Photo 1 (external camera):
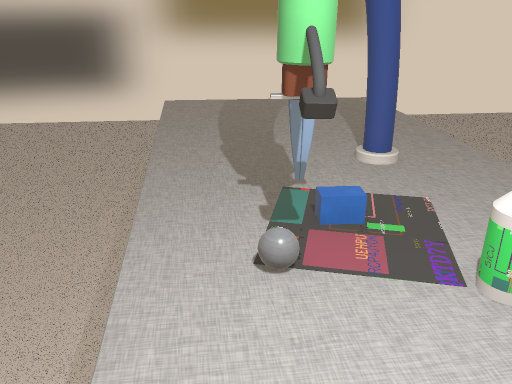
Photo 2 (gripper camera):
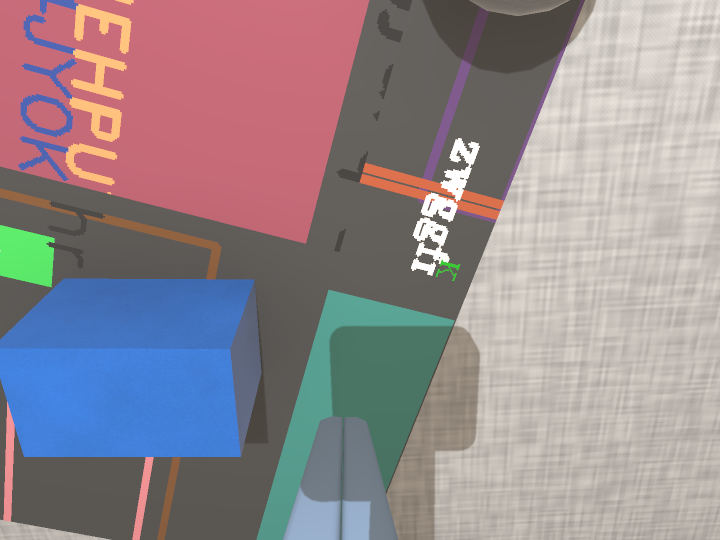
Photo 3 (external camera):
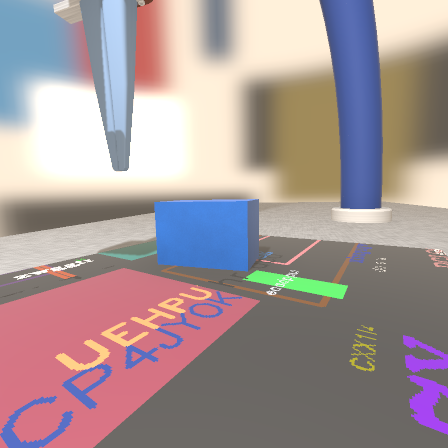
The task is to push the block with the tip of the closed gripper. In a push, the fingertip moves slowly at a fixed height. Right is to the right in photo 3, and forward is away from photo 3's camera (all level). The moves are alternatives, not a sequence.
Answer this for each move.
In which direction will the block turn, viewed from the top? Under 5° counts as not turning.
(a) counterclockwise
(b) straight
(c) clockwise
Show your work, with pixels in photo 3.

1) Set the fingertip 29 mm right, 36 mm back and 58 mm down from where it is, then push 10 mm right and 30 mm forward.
Center of mass: (209, 230)
Path: (149, 256) to (174, 245)
Looking along the push, its line passes 27 mm left of the center of mass.
Pushing on the left turns it clockwise.
Answer: c

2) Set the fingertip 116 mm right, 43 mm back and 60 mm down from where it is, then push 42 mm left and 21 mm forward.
Center of mass: (209, 230)
Path: (286, 260) to (219, 253)
Looking along the push, its line passes 9 mm left of the center of mass.
Pushing on the left turns it clockwise.
Answer: c
